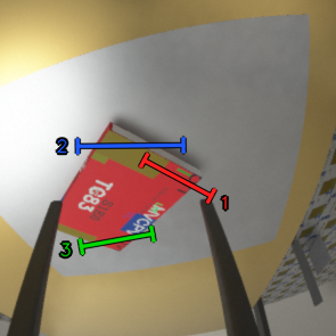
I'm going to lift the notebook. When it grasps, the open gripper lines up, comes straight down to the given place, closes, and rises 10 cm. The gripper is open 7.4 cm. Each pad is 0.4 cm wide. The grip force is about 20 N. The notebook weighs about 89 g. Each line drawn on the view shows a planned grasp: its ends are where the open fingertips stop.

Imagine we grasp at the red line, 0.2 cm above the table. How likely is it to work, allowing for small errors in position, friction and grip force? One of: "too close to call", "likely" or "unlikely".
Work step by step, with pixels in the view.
Open fingertips: (144, 160) and (211, 195)
Way in: a finger hits the notebook at (144, 168).
Answer: unlikely
